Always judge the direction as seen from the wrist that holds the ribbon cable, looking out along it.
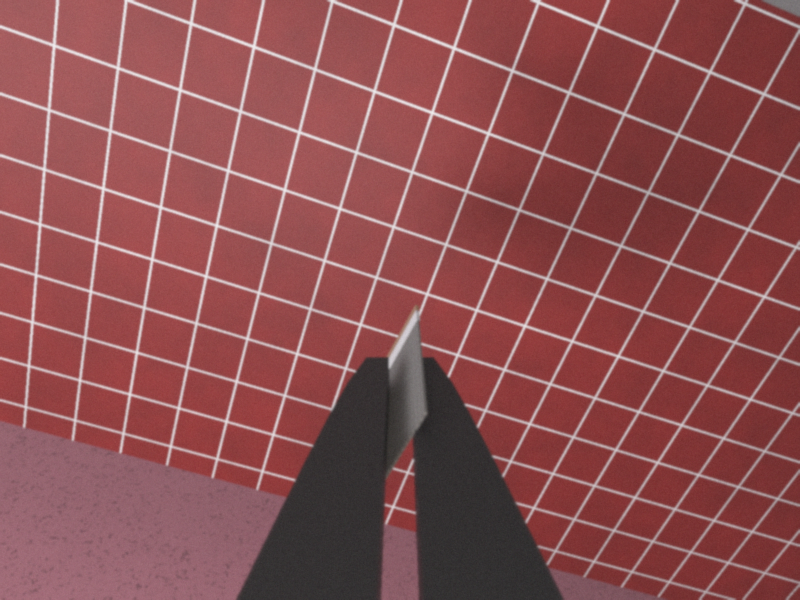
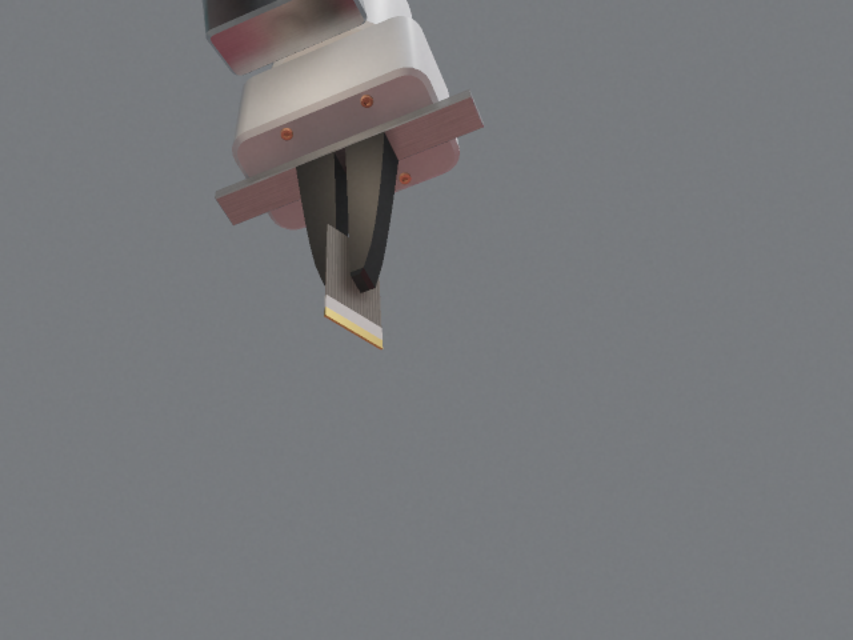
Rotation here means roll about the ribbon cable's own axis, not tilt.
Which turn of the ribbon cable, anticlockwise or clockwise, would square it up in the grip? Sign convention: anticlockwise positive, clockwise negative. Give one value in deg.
27
